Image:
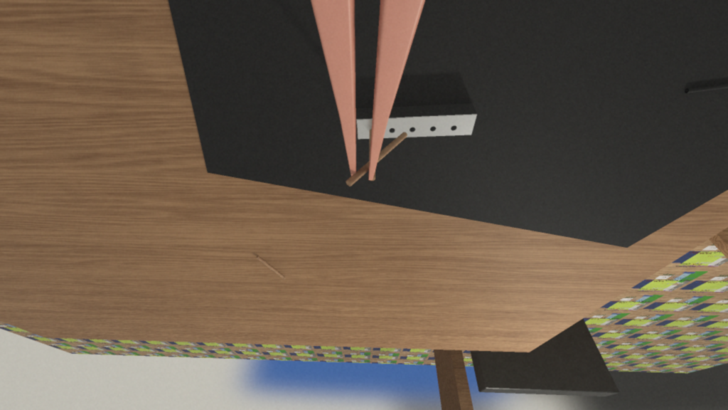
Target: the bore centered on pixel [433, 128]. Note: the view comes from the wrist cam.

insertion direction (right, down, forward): [0.03, -0.74, 0.67]
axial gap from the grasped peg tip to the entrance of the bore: 19 mm
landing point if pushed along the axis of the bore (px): (403, 120)
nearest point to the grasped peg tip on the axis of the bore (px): (436, 143)

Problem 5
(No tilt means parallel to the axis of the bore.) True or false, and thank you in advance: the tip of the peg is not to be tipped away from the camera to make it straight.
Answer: True

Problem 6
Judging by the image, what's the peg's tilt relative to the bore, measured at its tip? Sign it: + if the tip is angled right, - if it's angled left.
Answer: 29°

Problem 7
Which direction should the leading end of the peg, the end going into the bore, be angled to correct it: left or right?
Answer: left

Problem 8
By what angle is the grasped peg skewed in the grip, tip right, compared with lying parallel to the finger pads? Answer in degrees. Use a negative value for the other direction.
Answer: 33

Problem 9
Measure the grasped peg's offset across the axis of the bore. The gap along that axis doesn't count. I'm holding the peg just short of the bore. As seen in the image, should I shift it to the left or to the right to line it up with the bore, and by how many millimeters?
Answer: To the right, 21 mm

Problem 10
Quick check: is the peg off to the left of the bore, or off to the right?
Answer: It's off to the left.

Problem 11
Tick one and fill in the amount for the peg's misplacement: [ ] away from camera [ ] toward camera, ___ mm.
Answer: Toward camera, 15 mm

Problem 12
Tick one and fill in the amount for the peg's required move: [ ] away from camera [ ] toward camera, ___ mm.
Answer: Away from camera, 15 mm
